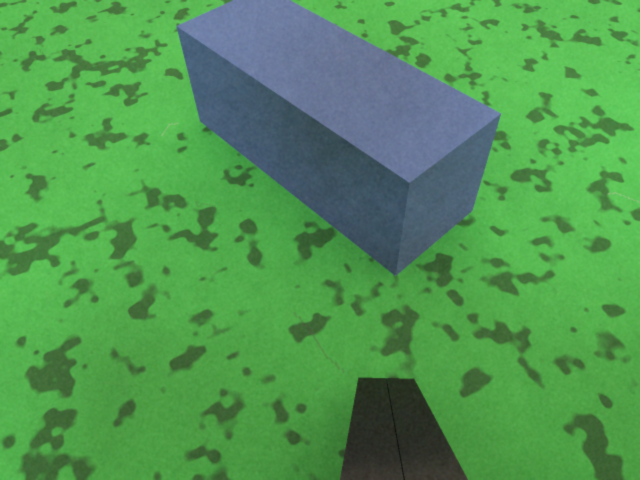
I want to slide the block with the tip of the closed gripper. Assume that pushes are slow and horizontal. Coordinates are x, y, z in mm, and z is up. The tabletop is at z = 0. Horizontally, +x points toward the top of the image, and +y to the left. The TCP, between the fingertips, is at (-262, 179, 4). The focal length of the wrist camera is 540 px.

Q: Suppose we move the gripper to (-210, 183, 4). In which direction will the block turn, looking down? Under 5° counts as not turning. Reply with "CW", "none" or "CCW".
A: CCW

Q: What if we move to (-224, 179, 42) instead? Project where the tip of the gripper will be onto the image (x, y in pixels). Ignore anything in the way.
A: (384, 138)

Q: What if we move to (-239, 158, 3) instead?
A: (464, 300)
